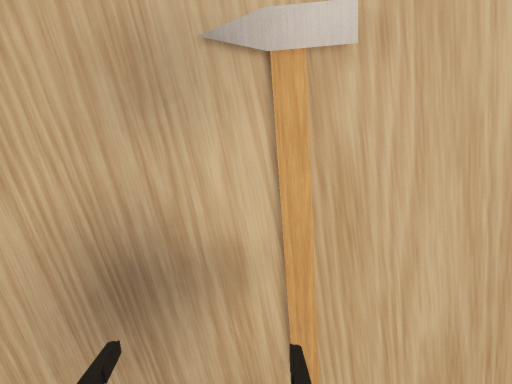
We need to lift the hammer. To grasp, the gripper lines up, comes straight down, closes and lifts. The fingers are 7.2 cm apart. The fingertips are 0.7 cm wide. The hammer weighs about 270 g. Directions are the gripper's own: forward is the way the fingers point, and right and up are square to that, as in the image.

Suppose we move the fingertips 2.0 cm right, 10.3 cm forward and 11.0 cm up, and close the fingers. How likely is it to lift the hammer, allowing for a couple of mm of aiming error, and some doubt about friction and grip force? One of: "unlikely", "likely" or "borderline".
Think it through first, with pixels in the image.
Open fingertips: (193, 63) and (320, 62)
Their height above the table: 0.6 cm
Way in: clear.
The fingers overlap it by 1.0 cm from their tips.
Width at the pads: 1.9 cm
Once gripped, the pads press on it head-on.
Weight: about 270 g
Center of mass: (292, 67), 0.3 cm horizontally from the middle of where it's gripped
The pads can hold that.
Answer: likely
